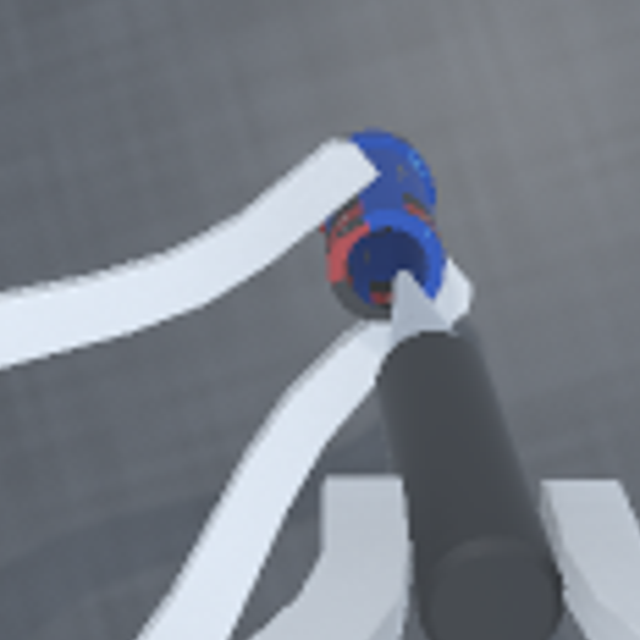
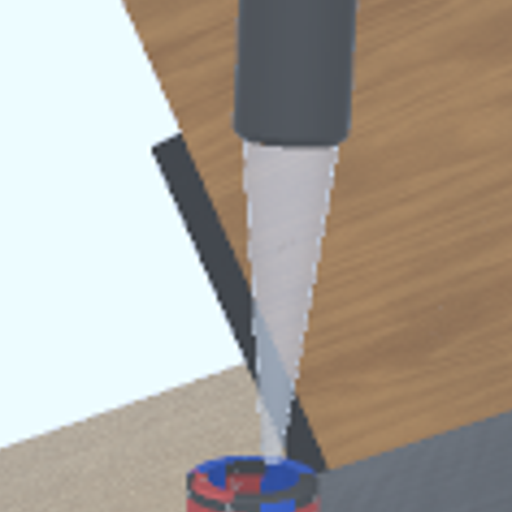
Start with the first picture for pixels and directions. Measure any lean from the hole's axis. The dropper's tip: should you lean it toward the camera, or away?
away
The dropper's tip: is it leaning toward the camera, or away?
toward
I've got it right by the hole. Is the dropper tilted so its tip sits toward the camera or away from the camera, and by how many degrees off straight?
Tip toward the camera, 2°
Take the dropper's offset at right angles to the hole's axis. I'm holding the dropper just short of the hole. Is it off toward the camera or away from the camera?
It's off away from the camera.
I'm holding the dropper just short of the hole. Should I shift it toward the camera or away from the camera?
I should shift it toward the camera.
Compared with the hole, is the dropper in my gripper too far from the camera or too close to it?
It's too far from the camera.
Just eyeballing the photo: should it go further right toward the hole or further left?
It should go further left.
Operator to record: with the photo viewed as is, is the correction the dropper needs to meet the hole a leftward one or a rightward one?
Leftward
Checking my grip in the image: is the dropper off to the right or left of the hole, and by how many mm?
Right, 1.8 mm
